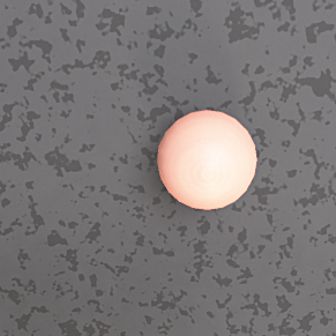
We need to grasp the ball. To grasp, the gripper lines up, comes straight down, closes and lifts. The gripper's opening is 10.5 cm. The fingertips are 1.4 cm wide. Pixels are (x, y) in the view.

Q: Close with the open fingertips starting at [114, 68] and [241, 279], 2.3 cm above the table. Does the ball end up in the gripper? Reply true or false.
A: true
